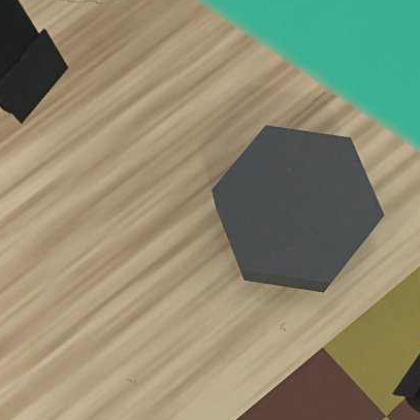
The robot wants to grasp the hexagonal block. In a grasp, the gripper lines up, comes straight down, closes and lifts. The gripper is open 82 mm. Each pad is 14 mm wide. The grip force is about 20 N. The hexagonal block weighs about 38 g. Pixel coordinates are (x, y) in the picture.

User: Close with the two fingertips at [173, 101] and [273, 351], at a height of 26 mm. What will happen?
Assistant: The fingers miss it, and close on air.
